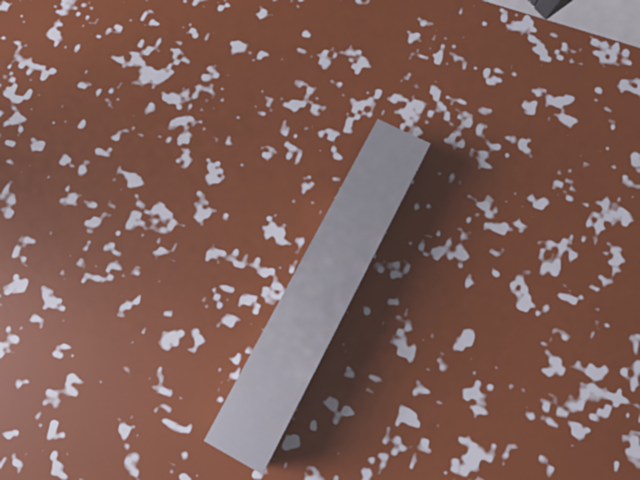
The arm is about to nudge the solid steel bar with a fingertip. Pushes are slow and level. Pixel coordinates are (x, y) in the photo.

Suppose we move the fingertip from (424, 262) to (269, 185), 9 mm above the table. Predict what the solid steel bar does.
It slides, and turns counterclockwise by about 45° (seen from above).
